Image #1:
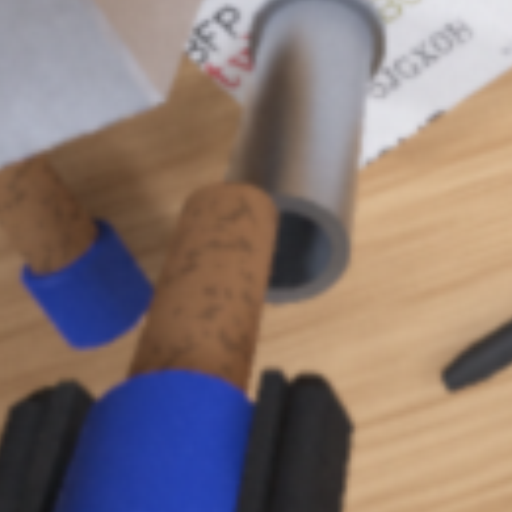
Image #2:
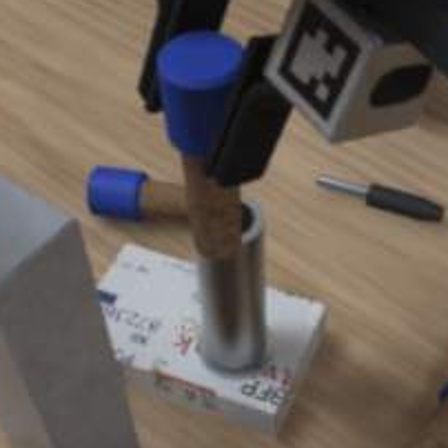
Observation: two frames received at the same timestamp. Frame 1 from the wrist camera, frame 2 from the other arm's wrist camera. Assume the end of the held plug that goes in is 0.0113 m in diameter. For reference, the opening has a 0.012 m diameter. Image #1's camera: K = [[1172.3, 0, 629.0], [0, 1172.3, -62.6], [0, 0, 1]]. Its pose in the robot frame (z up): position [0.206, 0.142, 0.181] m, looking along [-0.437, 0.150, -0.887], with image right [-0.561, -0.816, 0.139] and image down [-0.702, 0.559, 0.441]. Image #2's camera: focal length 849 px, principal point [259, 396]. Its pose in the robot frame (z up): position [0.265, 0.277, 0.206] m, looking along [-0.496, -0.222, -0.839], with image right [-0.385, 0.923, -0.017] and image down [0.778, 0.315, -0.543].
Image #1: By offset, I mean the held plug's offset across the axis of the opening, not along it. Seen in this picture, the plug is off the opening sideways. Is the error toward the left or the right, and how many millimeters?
Toward the left, 6 mm
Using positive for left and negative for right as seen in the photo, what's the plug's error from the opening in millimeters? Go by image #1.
+6 mm
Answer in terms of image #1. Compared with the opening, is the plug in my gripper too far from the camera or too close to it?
It's too close to the camera.
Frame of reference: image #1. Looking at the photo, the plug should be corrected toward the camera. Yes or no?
No
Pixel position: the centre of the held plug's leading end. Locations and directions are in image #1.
[229, 218]
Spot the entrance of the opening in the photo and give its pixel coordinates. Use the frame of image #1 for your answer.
[279, 251]
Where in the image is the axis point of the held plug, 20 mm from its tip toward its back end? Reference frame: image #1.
[196, 350]
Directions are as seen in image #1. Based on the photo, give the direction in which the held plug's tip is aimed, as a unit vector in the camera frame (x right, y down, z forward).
[-0.14, -0.44, 0.89]
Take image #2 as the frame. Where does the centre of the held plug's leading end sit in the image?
[217, 241]
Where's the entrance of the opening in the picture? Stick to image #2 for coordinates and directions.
[227, 218]
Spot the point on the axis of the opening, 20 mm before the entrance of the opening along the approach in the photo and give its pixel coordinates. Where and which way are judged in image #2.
[222, 147]
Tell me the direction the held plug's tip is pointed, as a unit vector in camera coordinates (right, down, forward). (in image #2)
[0.02, 0.54, 0.84]
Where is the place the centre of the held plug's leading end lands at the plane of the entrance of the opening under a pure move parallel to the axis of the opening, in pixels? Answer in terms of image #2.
[217, 242]
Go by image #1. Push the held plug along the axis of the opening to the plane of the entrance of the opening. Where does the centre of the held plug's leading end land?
[229, 217]
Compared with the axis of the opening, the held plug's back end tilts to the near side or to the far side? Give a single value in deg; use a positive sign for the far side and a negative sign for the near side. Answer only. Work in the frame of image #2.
0
